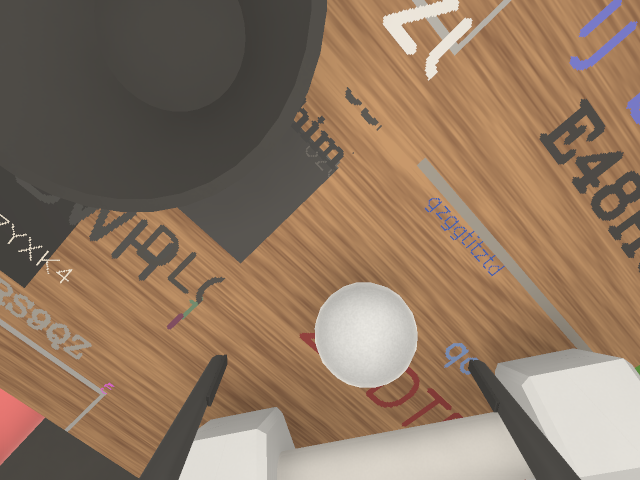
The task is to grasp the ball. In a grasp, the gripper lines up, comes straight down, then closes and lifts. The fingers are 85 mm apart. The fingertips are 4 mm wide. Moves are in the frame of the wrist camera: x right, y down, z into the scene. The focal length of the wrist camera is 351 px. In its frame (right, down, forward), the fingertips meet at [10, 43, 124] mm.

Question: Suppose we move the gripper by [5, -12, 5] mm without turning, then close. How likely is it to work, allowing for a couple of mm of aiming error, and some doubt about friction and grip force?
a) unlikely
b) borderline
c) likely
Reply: b

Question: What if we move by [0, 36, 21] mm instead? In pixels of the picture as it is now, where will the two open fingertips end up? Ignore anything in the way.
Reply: [240, 428] and [447, 432]

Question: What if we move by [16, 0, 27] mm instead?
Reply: [280, 337] and [479, 341]

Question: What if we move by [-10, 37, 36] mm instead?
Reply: [227, 412] and [413, 416]

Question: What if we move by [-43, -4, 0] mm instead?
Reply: [106, 346] and [347, 351]
